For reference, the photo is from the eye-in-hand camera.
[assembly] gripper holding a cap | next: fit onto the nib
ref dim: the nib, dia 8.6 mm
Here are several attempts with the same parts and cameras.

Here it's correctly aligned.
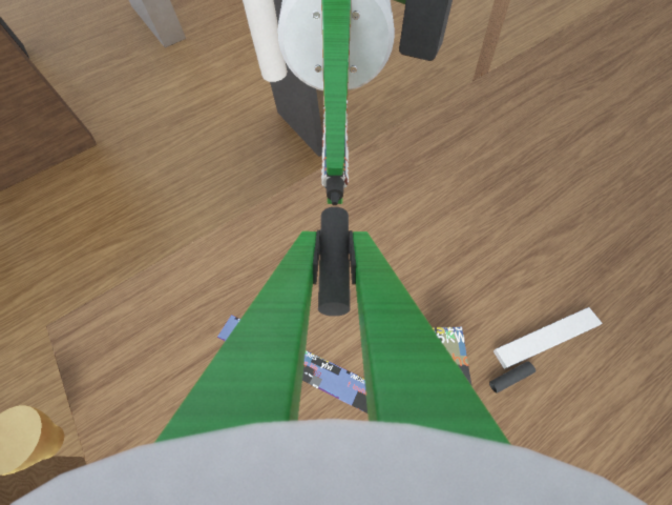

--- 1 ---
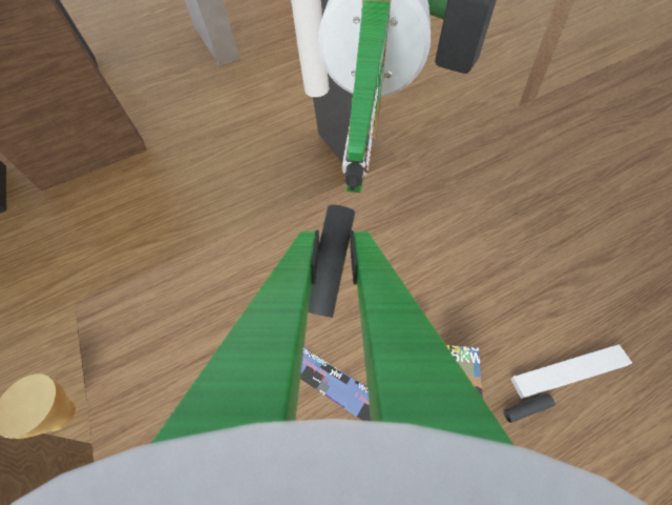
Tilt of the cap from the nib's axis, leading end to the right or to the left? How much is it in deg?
Right, 3 degrees

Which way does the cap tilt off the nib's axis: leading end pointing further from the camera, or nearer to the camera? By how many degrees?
Nearer, 30 degrees

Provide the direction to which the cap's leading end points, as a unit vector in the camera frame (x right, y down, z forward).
[0.21, -0.97, 0.12]

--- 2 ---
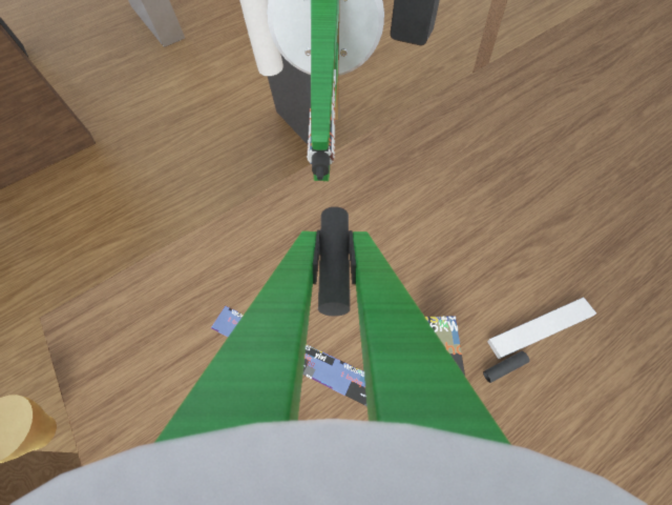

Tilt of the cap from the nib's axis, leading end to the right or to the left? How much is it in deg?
0 degrees

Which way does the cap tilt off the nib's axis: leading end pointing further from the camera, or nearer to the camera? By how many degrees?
0 degrees

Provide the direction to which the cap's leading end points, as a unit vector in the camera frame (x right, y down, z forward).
[0.00, -0.83, 0.55]

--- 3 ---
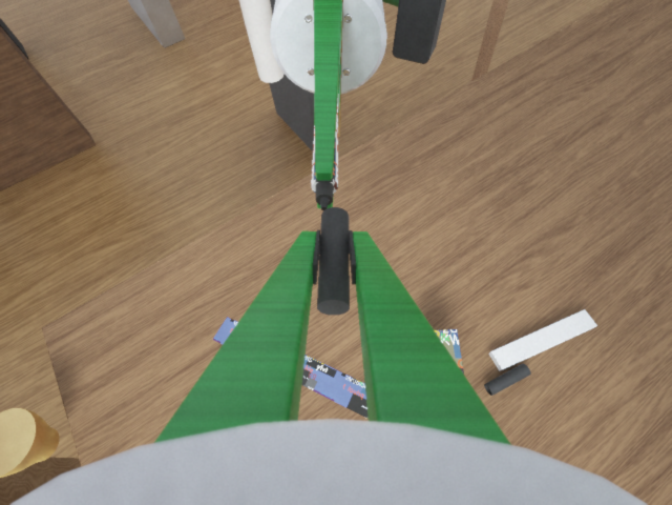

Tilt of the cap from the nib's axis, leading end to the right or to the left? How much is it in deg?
Right, 1 degree

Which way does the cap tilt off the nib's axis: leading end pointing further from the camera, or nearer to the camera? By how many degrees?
Further, 3 degrees

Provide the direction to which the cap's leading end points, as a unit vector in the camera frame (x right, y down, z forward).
[0.01, -0.81, 0.59]

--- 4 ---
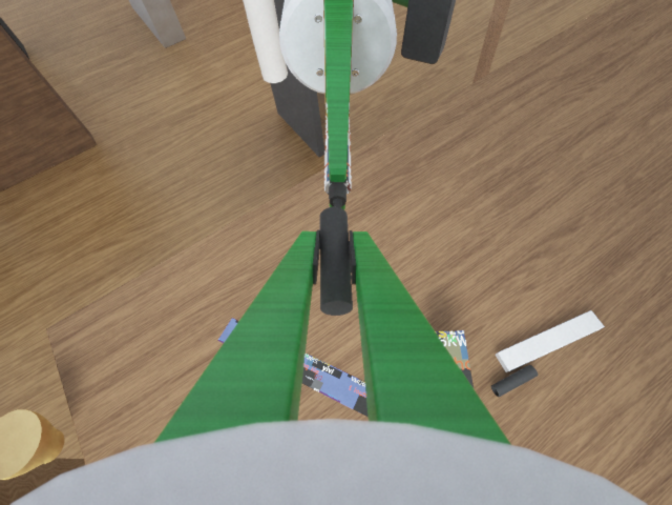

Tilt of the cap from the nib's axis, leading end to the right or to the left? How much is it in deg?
Left, 2 degrees

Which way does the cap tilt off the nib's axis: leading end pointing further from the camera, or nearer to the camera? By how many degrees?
Further, 1 degree

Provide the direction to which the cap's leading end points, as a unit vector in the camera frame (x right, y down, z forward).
[-0.03, -0.82, 0.57]

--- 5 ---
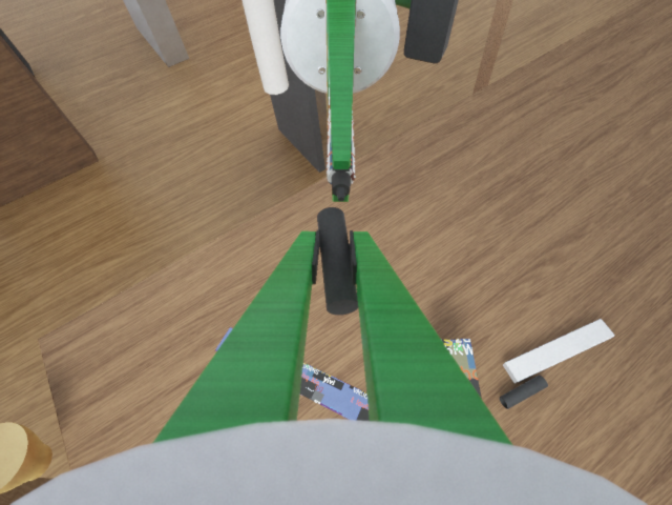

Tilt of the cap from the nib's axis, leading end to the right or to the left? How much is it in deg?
Left, 6 degrees

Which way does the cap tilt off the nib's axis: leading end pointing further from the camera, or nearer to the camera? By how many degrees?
0 degrees

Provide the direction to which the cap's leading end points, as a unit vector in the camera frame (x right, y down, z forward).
[-0.11, -0.81, 0.58]

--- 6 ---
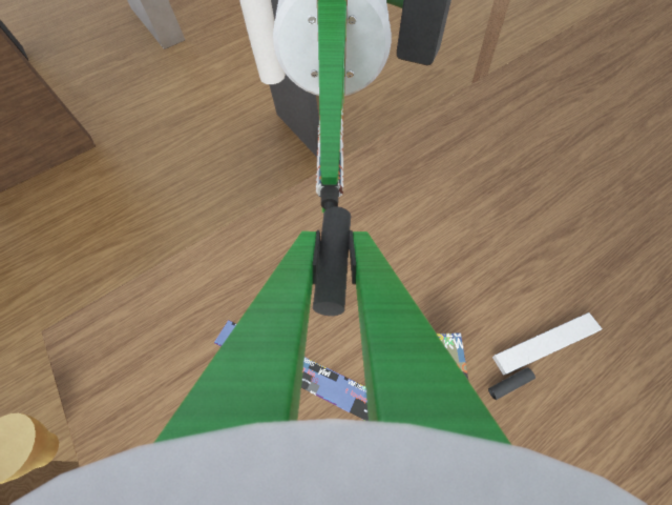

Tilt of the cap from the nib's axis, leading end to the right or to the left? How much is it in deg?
Right, 4 degrees

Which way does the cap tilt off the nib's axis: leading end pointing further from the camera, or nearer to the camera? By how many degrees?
0 degrees

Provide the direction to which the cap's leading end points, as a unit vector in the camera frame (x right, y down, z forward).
[0.07, -0.83, 0.55]

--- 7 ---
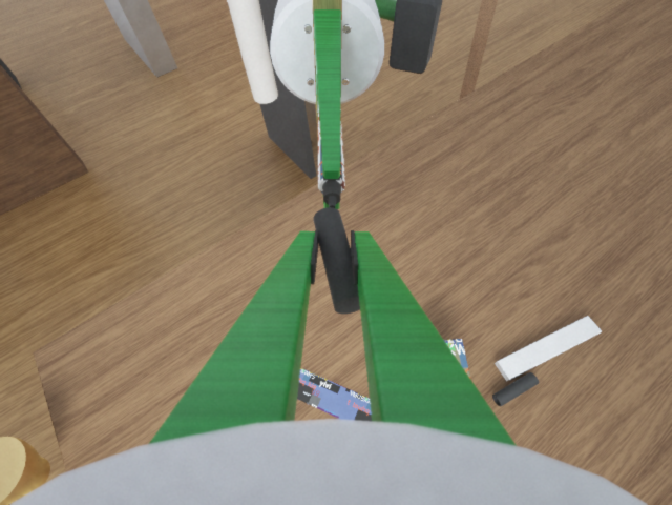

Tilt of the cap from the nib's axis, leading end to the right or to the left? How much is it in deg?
Left, 10 degrees

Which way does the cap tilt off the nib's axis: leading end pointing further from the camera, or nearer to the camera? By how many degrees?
0 degrees

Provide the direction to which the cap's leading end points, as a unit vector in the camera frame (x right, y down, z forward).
[-0.21, -0.79, 0.58]
